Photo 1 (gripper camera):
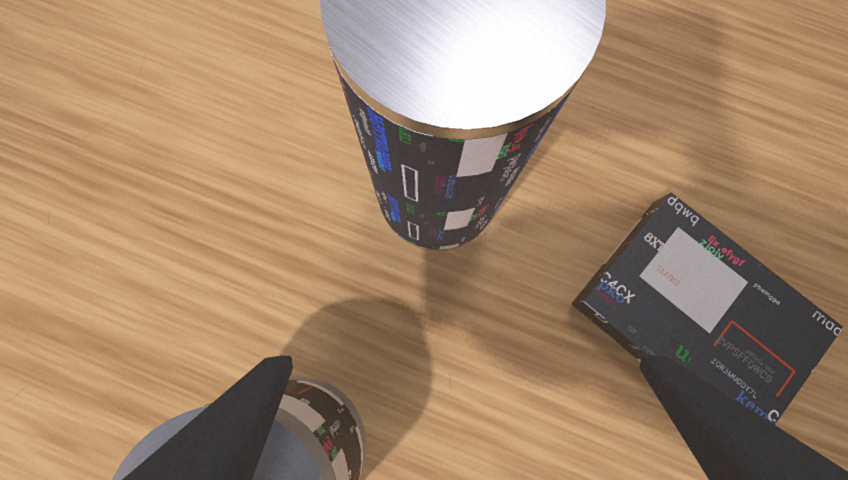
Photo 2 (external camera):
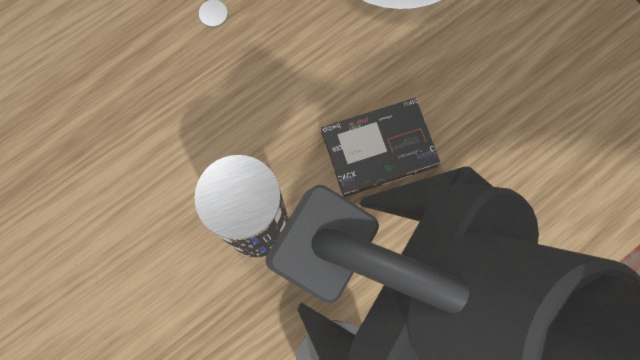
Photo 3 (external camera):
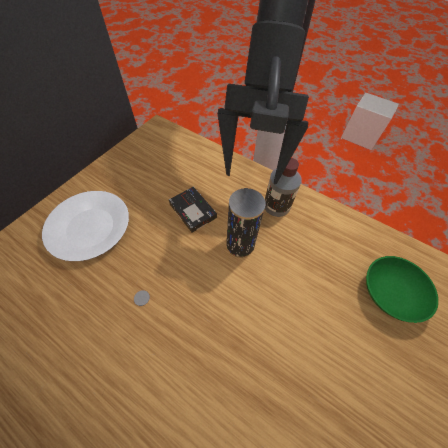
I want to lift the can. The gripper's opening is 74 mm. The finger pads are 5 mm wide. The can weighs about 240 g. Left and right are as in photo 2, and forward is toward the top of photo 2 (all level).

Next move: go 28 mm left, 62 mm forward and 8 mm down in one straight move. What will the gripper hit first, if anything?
The can
